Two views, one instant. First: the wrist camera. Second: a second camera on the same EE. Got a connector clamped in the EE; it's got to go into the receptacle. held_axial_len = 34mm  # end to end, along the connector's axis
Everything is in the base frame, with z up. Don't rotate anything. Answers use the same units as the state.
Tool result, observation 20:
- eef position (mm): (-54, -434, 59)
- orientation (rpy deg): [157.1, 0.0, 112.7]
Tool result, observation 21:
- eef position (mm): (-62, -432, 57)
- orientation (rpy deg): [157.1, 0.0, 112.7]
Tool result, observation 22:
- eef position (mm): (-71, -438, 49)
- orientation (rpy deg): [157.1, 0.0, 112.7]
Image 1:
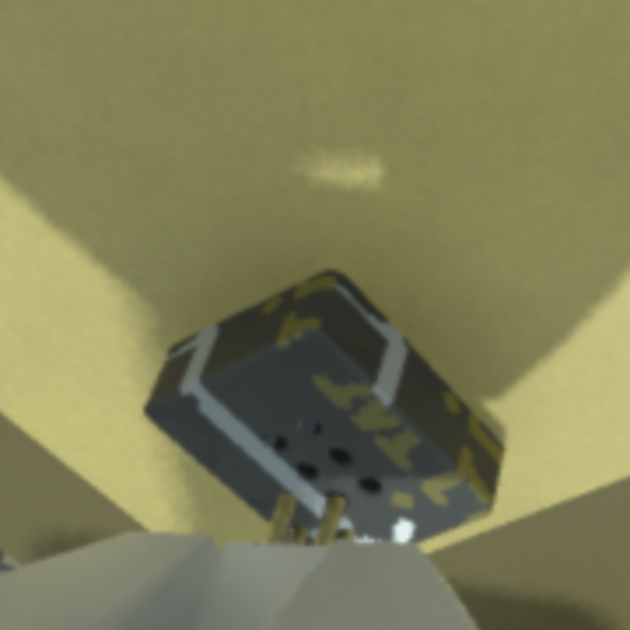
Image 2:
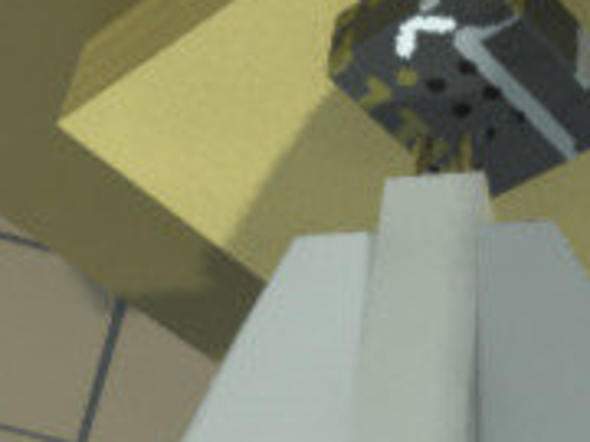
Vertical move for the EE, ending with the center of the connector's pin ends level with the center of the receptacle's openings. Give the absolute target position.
(-71, -438, 41)
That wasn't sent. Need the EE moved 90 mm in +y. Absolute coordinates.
(-71, -348, 49)
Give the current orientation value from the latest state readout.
[157.1, 0.0, 112.7]
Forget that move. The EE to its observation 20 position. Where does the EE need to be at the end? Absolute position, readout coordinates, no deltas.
(-54, -434, 59)
